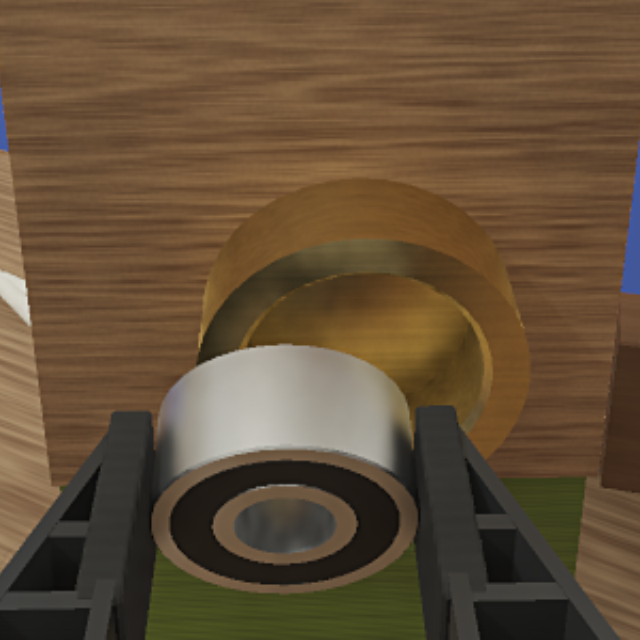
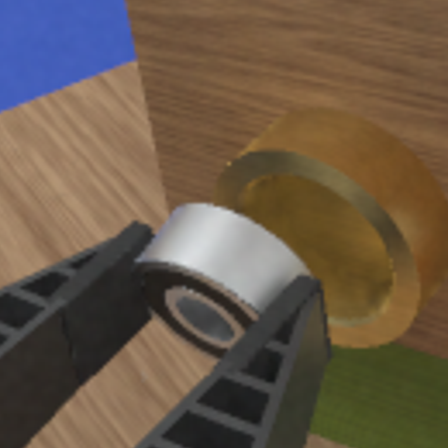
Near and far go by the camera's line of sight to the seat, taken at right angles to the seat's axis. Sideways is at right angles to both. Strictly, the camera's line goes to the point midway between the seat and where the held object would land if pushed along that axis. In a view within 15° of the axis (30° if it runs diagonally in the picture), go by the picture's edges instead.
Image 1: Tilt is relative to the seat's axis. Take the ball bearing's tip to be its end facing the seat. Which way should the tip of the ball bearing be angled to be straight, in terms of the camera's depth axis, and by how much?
Away from the camera, 13.3°
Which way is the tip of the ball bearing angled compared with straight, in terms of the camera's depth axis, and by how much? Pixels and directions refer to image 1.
Toward the camera, 13.3°
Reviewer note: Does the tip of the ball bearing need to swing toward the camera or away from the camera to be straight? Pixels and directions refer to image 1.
The tip needs to swing 13.3° away from the camera.
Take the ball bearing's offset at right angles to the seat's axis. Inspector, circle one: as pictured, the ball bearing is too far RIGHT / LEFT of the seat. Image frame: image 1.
Left
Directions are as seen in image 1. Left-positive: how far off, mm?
11.1 mm
